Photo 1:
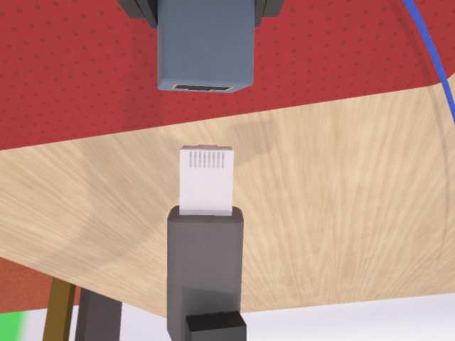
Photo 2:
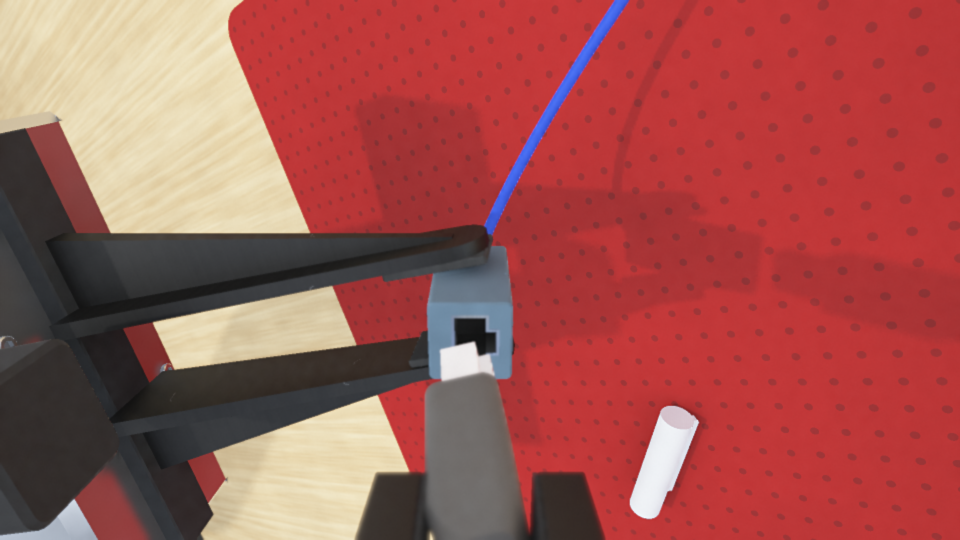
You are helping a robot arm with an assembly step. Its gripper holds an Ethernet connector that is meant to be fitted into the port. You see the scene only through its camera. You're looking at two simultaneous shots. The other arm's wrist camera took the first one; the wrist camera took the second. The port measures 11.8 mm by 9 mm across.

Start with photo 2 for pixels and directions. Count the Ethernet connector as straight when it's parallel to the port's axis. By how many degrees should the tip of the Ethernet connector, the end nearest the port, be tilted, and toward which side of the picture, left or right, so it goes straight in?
4° to the right
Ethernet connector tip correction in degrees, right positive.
4
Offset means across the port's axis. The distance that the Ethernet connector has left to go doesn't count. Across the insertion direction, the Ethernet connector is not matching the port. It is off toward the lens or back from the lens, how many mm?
Toward the lens, 1.1 mm.
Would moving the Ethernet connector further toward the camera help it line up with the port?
No
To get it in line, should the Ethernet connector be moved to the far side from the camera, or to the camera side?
To the far side from the camera, 1.1 mm.
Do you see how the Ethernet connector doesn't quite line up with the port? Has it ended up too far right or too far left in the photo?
It's ended up too far left.
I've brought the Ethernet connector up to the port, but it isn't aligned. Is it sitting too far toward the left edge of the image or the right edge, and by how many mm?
The left edge, 1.1 mm
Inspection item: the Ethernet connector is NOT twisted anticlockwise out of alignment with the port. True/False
False
